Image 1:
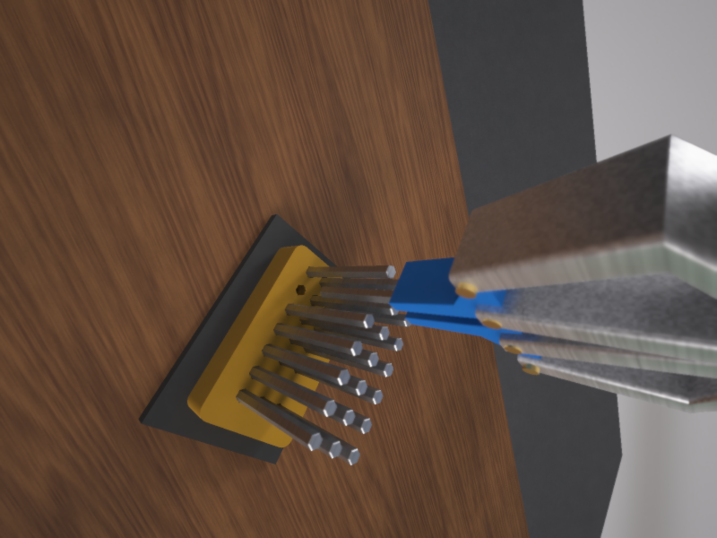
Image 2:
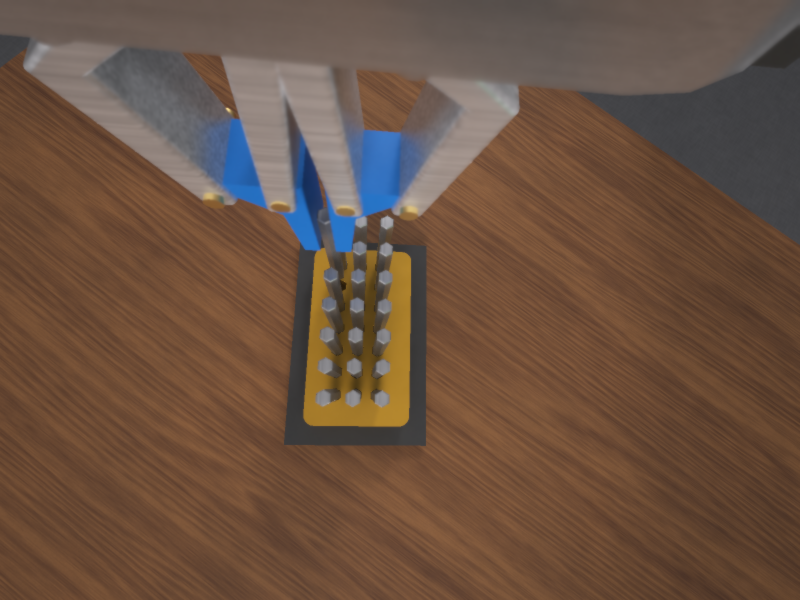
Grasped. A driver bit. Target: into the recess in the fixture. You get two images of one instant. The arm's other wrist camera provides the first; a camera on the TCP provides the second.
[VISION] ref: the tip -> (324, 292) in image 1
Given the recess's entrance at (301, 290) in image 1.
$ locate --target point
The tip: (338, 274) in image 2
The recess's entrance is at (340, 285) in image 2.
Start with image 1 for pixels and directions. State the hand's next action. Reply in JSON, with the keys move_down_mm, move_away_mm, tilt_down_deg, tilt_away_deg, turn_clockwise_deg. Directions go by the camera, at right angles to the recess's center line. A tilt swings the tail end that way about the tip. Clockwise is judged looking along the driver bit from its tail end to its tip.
{"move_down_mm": 0.0, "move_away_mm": 0.0, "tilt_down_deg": 0, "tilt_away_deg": 0, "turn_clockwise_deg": 0}
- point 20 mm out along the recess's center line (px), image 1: (325, 291)
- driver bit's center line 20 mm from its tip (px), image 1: (353, 294)
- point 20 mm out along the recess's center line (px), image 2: (338, 274)
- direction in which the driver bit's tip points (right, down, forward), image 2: [-0.10, 0.21, 0.97]
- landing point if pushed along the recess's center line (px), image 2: (341, 285)
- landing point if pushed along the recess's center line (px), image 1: (301, 290)
